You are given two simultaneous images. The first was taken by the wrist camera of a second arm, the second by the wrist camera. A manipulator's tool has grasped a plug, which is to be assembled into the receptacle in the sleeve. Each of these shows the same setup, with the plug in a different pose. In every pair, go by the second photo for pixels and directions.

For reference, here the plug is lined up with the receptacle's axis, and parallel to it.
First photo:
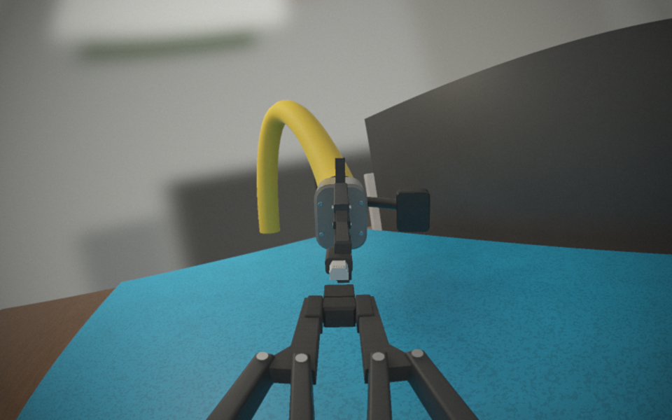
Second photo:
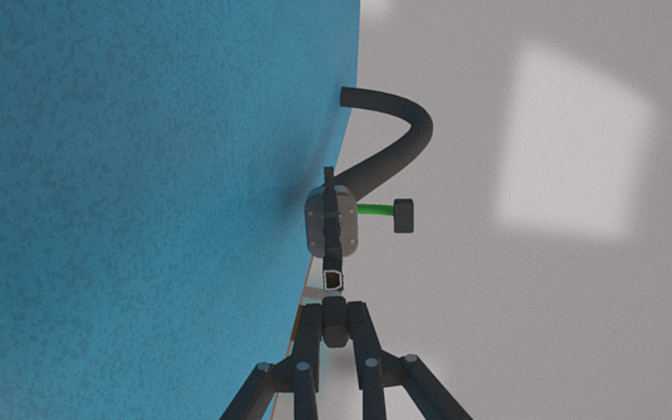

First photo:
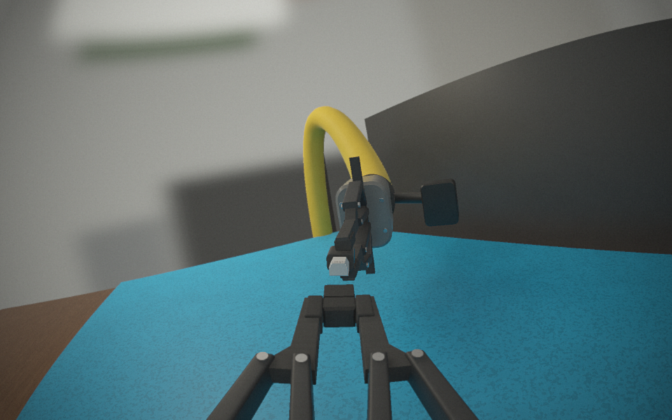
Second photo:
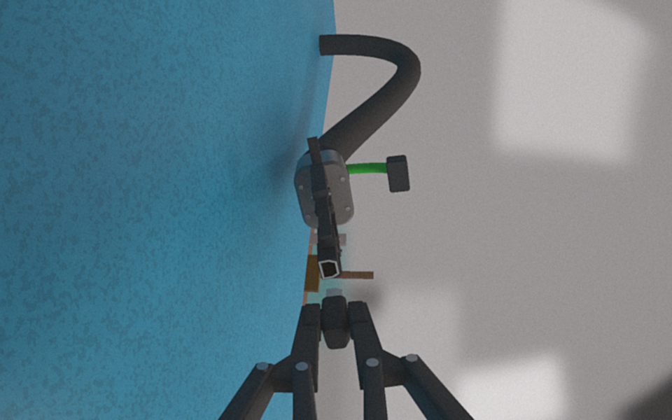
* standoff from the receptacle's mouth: 26.7 mm
